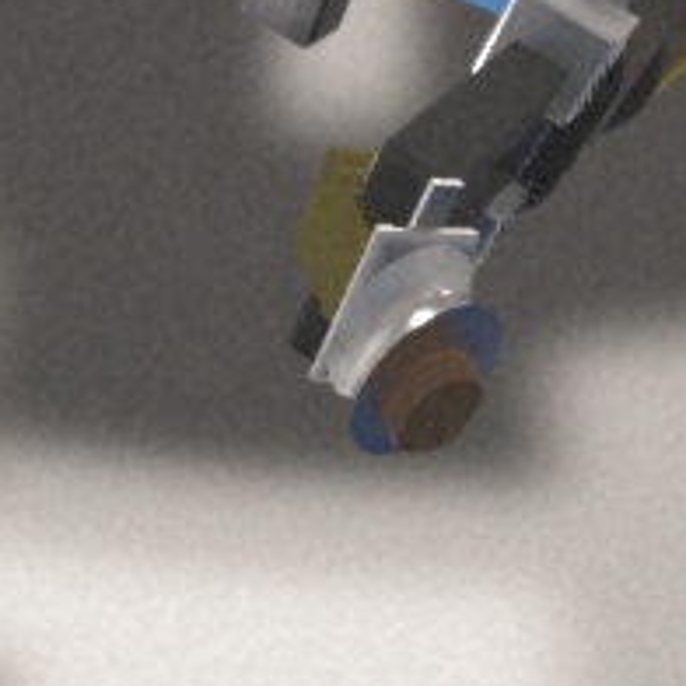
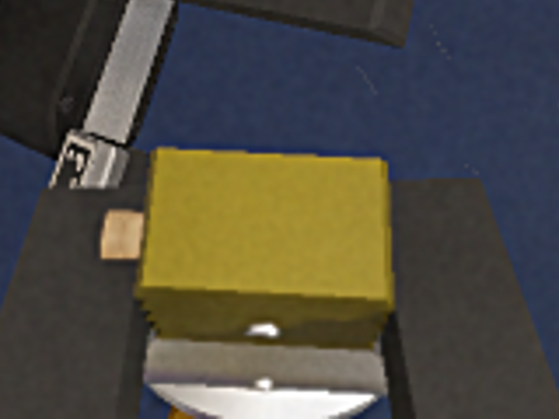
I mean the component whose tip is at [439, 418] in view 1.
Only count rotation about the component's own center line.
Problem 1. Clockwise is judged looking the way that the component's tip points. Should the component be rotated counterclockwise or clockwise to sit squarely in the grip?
Counterclockwise

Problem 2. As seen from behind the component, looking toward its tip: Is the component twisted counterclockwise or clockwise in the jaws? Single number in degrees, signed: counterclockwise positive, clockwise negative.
-3.7

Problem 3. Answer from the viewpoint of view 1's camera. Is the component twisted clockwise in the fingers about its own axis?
No
